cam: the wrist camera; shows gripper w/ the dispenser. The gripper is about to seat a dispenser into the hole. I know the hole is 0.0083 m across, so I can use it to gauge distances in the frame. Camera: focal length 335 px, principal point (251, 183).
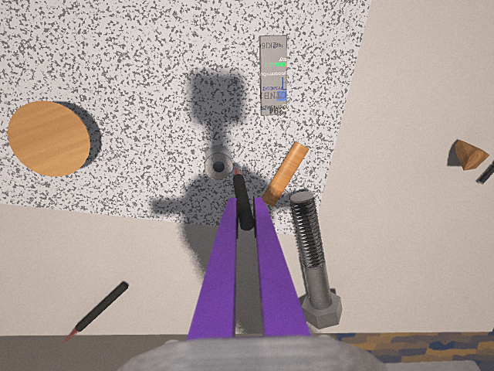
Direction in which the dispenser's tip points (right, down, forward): [-0.11, -0.37, 0.92]
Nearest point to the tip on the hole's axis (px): (218, 167)
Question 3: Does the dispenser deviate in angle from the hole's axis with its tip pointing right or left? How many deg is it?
0°
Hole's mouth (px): (218, 166)
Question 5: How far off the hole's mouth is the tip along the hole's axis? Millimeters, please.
Hard to tell at this size: about 0 to 17 mm. A closer look would help.
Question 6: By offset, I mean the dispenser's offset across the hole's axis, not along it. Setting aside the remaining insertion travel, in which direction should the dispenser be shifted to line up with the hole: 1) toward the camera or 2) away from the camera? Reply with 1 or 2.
1
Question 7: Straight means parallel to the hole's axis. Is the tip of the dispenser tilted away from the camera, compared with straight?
No
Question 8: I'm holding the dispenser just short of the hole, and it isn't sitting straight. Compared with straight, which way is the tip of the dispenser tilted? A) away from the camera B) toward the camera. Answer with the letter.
B
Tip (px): (236, 167)
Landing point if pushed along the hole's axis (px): (235, 166)
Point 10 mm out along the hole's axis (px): (218, 171)
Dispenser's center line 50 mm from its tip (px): (241, 196)
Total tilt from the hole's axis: 3°
